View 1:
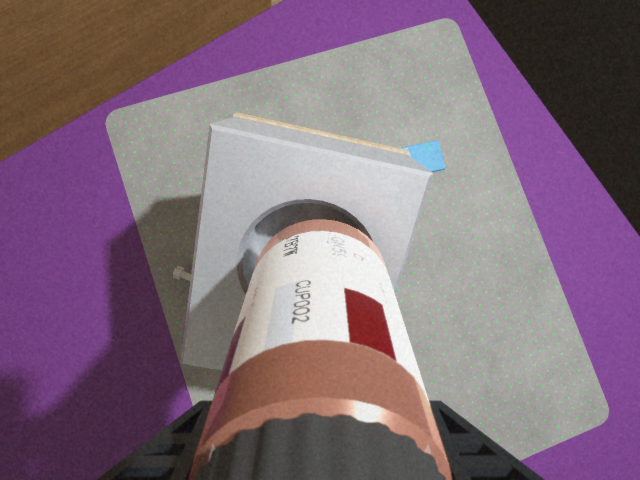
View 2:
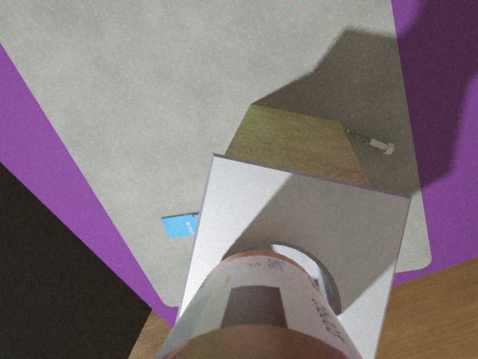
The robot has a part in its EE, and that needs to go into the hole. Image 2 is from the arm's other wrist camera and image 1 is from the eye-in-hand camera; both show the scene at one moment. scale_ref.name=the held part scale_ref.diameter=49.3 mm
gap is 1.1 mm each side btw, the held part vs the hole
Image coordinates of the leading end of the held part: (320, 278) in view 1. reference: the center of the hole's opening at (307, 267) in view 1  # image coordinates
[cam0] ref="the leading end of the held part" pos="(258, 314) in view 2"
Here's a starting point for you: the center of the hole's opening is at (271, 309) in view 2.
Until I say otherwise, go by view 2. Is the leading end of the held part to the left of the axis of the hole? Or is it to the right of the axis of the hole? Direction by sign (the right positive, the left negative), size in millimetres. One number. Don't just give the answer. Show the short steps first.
Leading end at (258, 314), hole at (271, 309)
Gap along the axis ≈ 7.3 mm
Pushed straight in, it lands at (258, 305)
Its miss has a component of 12.7 px to the left
Scale that way ≈ 2.47 px/mm
Offset = 12.7 / 2.47 = 5.1 mm
Answer: -5.1

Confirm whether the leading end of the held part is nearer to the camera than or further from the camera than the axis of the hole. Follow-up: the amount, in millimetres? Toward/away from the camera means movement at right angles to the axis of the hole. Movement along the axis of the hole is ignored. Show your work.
View 2: leading end at (258, 314), hole at (271, 309)
View 1: leading end at (320, 278), hole at (307, 267)
Let g be the gap along the axis, d the offset away from view 2's camera, and s the offset to the right in view 2
s ≈ -5.2 mm
In view 2 it looks 1.5 mm out along the axis: 0.41 g + 0.91 d + 0.04 s = 1.5
In view 1 it looks 3.7 mm out along the axis: 0.41 g - 0.91 d + 0.12 s = 3.7
Solving: g = 7.4 mm, d = -1.4 mm
Answer: Nearer, 1.4 mm

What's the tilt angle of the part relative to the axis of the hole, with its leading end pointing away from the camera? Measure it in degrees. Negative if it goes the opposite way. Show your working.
If it were straight, the part would be seen about 25° from end-on
It's seen about 21° from end-on
Its back end leans 25 - 21 = 4° nearer to the camera, so its leading end points further from the camera
Answer: +4
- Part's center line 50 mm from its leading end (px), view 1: (320, 371)
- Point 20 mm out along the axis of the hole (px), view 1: (305, 291)
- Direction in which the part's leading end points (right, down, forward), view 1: [0.00, -0.39, 0.92]
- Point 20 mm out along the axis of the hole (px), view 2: (274, 335)
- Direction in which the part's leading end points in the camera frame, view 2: [0.06, 0.06, 1.00]
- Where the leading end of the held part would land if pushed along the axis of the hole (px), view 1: (320, 270)

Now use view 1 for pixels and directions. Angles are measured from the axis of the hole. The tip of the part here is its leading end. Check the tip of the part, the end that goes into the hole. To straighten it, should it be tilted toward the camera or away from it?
Away from it
